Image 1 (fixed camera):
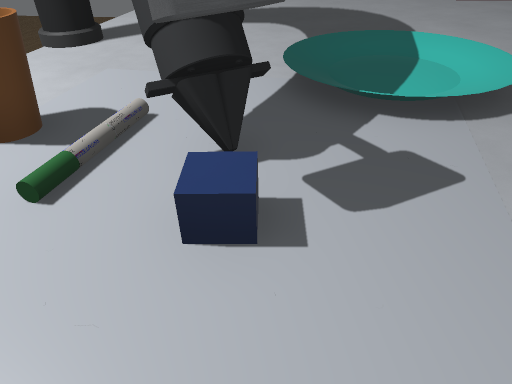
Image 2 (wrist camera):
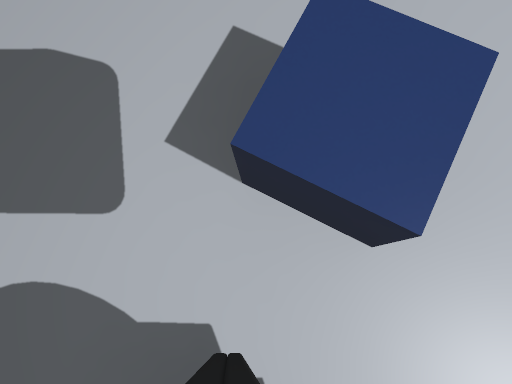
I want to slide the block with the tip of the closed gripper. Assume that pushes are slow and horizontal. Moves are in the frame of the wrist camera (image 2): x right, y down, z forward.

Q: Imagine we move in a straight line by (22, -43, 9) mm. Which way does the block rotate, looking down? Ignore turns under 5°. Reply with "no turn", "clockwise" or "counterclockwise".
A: no turn

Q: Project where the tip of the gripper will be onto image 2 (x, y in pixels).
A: (314, 187)
